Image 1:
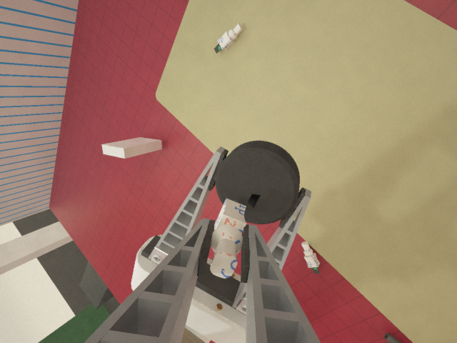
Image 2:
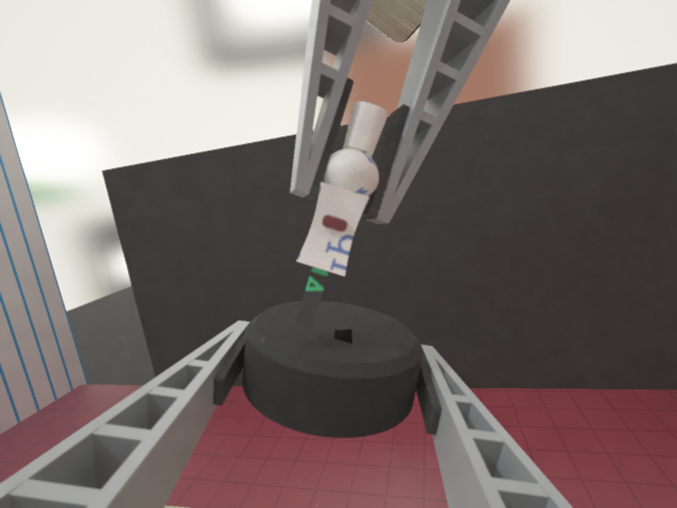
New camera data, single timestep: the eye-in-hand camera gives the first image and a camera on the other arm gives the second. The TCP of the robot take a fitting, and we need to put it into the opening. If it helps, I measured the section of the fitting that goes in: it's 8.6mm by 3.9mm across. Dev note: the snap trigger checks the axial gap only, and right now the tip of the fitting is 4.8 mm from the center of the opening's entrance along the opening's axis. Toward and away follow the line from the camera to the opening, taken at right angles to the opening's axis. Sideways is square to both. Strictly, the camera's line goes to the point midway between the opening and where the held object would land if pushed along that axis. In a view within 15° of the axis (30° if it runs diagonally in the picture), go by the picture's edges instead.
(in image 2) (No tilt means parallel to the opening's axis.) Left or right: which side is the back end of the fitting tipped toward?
Right

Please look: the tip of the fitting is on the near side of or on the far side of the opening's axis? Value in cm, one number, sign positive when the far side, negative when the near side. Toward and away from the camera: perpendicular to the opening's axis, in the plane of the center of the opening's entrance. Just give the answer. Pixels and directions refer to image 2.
-0.6

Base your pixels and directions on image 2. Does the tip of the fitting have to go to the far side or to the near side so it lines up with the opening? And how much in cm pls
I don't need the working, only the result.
0.6 cm to the far side

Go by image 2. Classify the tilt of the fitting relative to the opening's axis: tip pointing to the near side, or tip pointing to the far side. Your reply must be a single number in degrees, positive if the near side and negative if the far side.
11

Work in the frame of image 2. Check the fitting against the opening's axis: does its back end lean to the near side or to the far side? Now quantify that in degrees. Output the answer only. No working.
11° to the far side
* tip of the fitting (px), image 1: [231, 205]
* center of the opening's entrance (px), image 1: [253, 200]
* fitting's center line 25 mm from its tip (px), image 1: [228, 228]
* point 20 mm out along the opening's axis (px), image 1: [244, 219]
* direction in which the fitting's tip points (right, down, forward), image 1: [0.06, -0.27, 0.96]
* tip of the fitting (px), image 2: [305, 321]
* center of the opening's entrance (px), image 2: [343, 335]
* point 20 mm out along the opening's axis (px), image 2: [353, 257]
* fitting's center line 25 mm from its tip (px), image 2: [337, 218]
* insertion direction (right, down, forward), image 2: [-0.12, 0.98, 0.17]
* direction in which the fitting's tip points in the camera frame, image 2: [-0.30, 0.95, -0.03]
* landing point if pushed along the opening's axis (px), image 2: [302, 340]
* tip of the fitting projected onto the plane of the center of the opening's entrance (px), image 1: [233, 201]

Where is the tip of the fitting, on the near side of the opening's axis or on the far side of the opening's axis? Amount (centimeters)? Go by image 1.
0.7 cm to the far side
